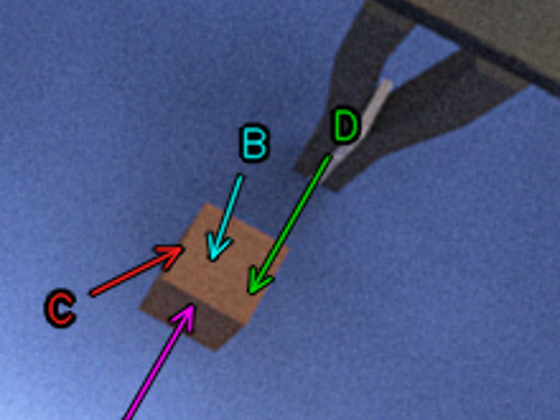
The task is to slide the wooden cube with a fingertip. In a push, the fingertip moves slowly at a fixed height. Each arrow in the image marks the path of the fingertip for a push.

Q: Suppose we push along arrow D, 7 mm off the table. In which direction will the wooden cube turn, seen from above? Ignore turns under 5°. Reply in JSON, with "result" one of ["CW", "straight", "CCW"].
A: {"result": "CW"}
